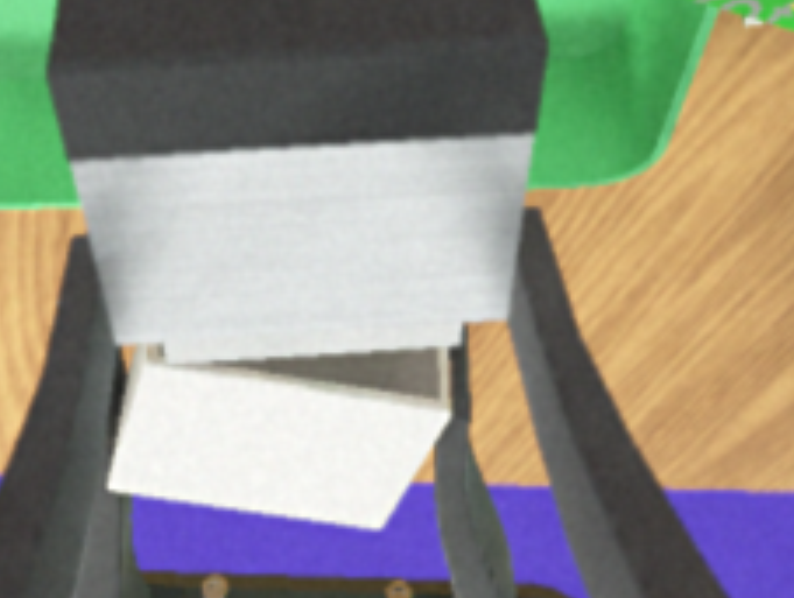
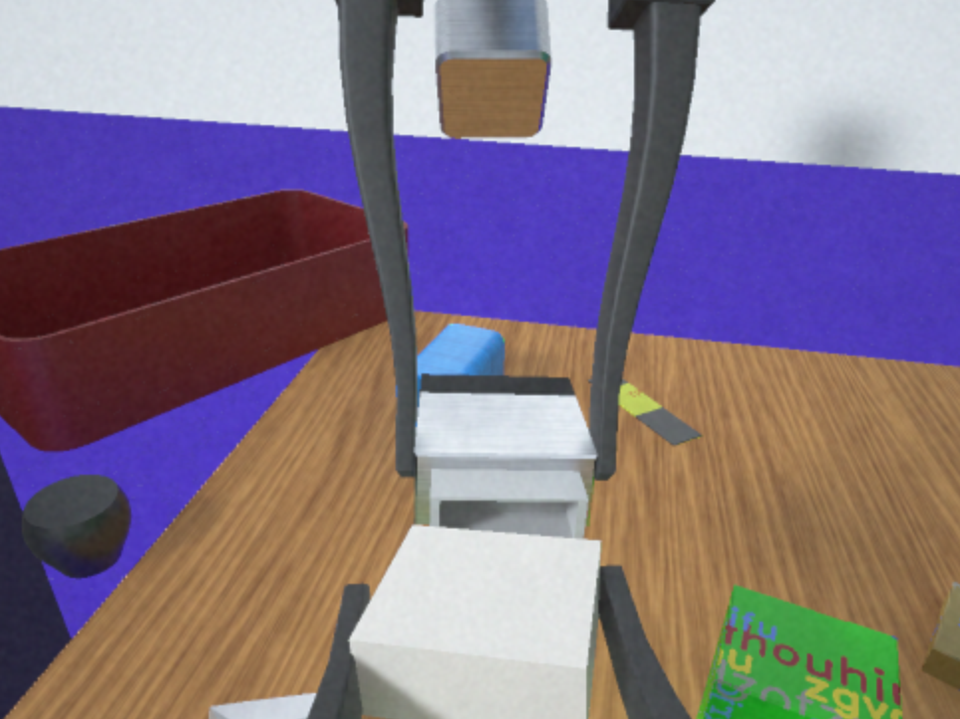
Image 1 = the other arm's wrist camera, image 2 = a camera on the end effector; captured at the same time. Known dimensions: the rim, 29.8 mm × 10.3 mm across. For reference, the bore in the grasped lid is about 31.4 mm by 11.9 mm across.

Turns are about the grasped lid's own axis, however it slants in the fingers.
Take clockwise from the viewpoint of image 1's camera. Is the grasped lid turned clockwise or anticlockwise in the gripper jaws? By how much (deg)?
0°

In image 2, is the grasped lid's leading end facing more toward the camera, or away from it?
away

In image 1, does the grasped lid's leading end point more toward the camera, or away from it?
toward
